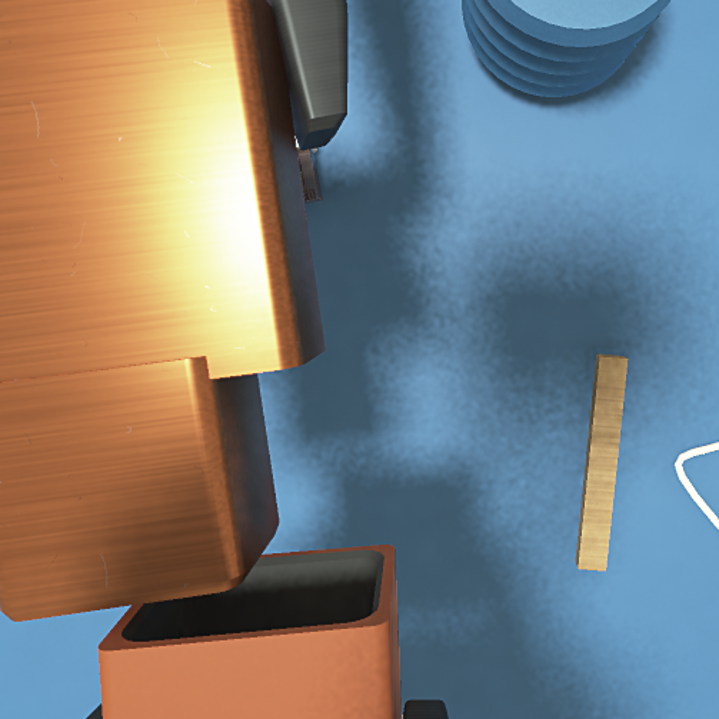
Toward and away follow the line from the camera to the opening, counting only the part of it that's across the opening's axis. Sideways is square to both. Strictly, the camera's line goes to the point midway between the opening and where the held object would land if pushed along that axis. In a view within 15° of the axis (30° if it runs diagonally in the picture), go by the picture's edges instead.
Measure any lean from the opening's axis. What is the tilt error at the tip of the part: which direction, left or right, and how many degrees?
Right, 5°
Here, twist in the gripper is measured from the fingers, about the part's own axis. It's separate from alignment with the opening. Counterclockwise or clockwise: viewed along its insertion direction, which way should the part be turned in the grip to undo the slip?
It should be turned counterclockwise in the grip.
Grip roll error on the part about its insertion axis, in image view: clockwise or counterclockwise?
clockwise
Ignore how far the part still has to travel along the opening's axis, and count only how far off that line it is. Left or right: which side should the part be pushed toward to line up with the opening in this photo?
right
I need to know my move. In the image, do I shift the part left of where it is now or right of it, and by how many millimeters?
Right of it, 14.6 mm
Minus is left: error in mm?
-14.6 mm
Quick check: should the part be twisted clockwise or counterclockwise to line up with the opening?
counterclockwise
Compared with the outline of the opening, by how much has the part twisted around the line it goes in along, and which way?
Clockwise, 4°.
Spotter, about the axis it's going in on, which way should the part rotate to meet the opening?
Counterclockwise
